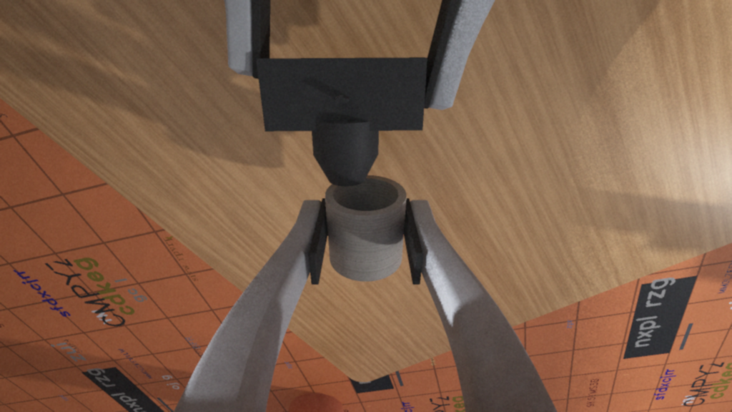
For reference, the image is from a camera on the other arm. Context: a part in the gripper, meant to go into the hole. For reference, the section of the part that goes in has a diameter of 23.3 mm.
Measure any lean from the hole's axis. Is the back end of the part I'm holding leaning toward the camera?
No.
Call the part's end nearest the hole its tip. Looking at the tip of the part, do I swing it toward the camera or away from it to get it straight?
Away
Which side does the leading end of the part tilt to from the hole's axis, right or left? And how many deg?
right, 0.1°
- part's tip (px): [346, 180]
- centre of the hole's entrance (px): [365, 193]
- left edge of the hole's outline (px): [332, 193]
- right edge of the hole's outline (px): [398, 192]
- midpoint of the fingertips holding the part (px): [343, 88]
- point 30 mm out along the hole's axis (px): [365, 114]
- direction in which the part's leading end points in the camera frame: [0.01, 0.92, 0.40]
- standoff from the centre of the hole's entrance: 5.6 mm
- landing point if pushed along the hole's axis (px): [347, 193]
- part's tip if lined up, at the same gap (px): [365, 180]
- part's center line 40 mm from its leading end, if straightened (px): [343, 64]
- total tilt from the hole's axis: 8.3°
